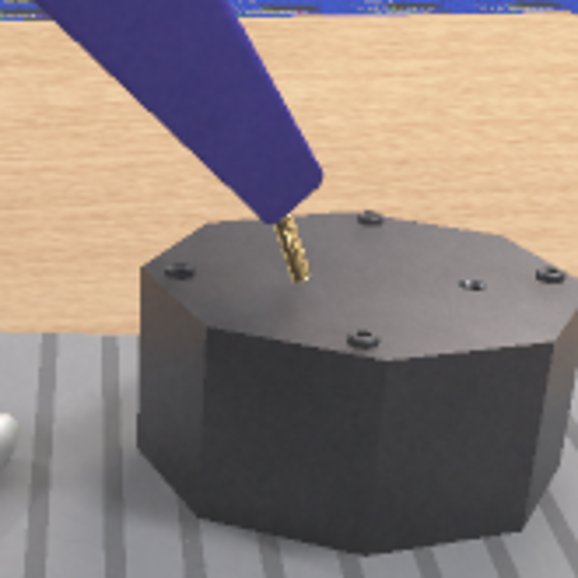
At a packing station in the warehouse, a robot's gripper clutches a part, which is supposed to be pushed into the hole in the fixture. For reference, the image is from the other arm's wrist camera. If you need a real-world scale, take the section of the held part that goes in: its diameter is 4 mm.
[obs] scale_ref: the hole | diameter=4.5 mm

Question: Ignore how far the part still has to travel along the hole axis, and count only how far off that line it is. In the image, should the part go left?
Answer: No

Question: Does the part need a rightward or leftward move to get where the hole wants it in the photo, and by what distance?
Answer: Rightward, 34.0 mm

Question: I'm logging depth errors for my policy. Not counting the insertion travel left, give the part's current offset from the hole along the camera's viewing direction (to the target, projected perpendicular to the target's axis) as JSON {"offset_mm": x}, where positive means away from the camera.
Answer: {"offset_mm": -12.6}

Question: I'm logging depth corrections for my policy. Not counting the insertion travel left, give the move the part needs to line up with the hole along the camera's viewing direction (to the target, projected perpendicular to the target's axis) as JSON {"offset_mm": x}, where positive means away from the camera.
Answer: {"offset_mm": 12.6}

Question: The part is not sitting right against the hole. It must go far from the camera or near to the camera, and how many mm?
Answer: Far from the camera, by 12.6 mm.

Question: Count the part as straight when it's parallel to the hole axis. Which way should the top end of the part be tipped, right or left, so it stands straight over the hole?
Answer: It should be tipped right.

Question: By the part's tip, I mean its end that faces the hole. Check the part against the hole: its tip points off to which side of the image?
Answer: Right
